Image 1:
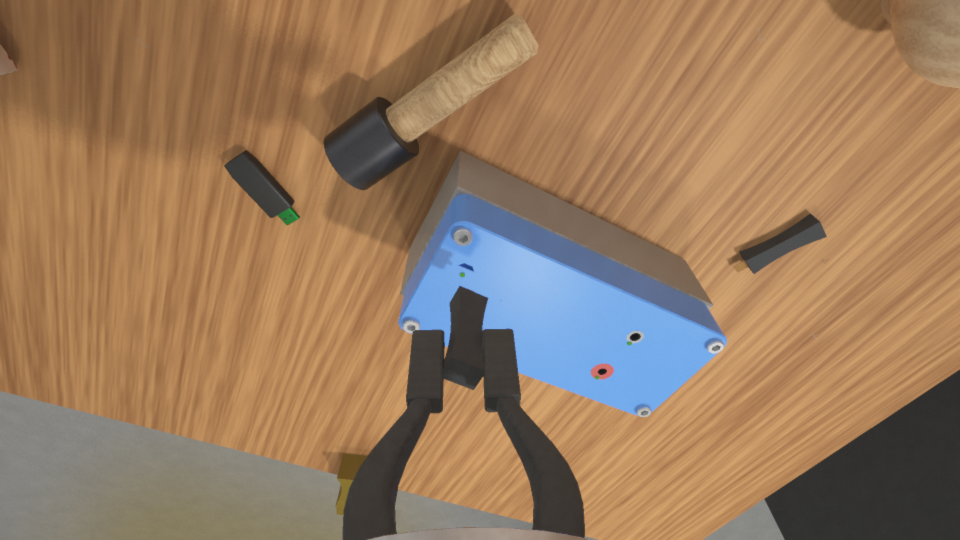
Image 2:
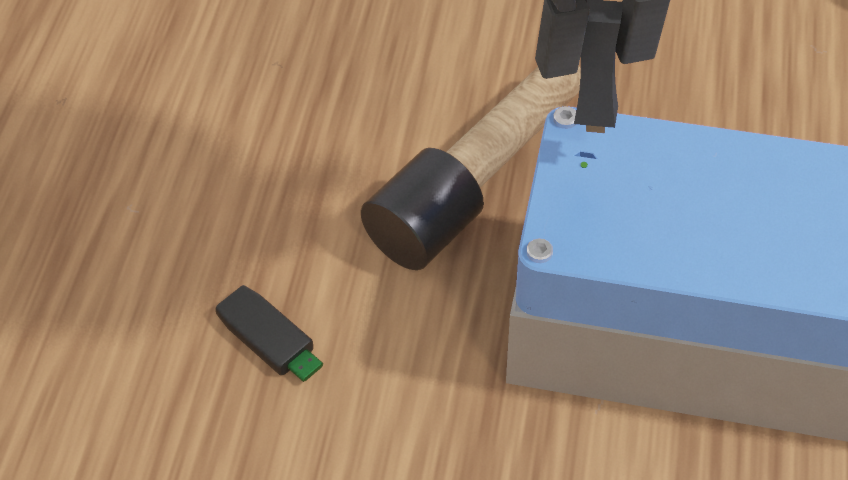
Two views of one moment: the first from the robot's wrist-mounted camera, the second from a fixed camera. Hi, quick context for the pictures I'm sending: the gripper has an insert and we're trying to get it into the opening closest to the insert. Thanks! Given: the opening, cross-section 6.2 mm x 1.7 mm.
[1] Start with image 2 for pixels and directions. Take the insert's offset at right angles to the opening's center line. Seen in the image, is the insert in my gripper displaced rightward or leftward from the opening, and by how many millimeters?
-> Rightward, 2 mm

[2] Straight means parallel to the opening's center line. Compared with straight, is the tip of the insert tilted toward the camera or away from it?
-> The tip is tilted 4° toward the camera.

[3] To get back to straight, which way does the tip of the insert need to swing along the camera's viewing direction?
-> Away from the camera

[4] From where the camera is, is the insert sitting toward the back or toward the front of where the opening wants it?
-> front

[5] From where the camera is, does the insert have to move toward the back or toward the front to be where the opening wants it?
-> back

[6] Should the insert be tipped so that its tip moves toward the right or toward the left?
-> Its tip should move toward the left.
